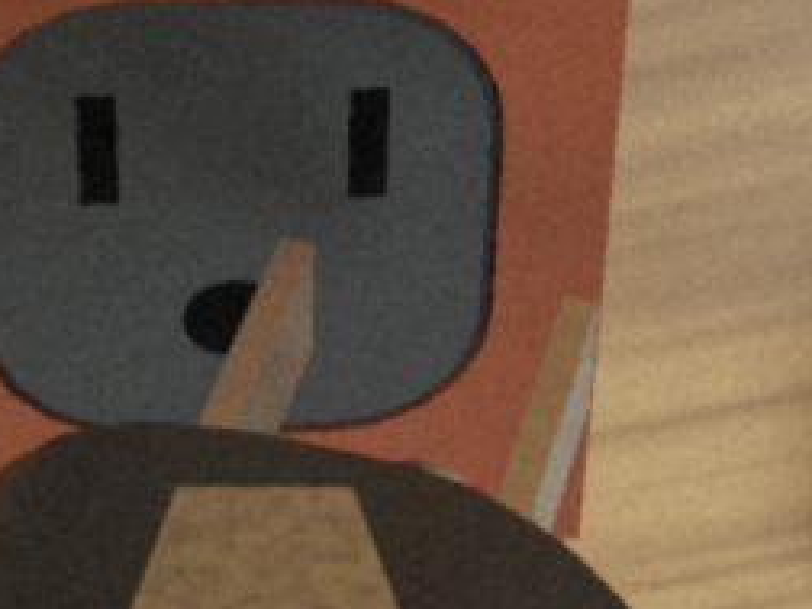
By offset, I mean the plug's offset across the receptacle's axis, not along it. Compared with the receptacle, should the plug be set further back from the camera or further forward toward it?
Further forward
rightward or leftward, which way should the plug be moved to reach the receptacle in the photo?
leftward
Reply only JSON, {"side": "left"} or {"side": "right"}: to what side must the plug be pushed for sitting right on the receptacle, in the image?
{"side": "left"}
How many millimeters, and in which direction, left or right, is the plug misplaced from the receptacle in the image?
8.5 mm, right
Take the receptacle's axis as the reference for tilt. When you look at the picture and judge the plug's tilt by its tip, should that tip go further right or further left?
The tip should go further left.
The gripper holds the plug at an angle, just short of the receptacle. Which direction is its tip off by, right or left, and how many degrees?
Right, 19 degrees
